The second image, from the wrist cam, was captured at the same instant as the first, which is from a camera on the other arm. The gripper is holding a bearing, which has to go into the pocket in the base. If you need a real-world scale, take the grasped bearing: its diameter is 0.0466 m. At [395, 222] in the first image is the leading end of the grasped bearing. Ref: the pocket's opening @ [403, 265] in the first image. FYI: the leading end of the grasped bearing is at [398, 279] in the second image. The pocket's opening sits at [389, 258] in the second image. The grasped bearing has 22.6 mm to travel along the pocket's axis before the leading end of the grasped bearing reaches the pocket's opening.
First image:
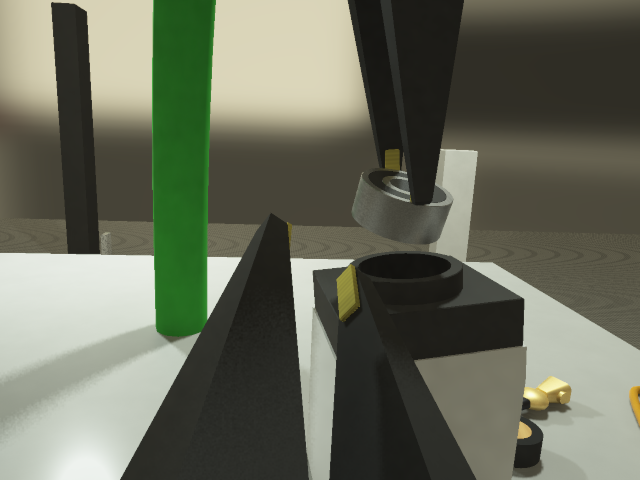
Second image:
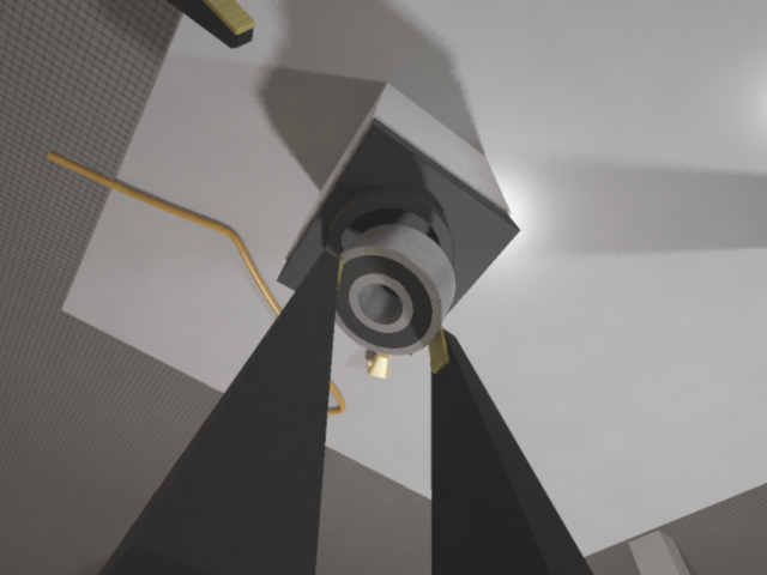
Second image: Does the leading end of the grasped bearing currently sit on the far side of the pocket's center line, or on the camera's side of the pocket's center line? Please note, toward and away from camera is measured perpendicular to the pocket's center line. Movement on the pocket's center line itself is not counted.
Camera's side
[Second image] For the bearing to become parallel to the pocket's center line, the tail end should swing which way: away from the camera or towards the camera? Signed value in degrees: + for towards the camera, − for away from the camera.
2
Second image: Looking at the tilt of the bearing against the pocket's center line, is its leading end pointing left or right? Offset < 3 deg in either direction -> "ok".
Right
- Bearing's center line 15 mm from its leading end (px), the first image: [404, 195]
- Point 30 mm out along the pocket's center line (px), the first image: [402, 207]
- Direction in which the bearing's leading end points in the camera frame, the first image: [-0.21, 0.87, 0.45]
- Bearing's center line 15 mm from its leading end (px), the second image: [385, 297]
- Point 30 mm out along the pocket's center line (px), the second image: [389, 290]
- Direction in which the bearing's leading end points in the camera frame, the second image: [0.36, -0.48, 0.80]
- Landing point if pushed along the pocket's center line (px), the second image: [397, 256]
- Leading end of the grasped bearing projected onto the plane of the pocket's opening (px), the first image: [396, 264]
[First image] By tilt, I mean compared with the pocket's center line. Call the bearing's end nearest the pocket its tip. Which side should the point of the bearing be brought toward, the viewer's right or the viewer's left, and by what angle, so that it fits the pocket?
The viewer's right, 18°
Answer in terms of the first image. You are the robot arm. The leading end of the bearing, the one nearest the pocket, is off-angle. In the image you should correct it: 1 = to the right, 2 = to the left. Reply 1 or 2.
1
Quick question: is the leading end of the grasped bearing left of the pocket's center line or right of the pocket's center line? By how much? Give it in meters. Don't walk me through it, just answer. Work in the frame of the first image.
0.0036 m left
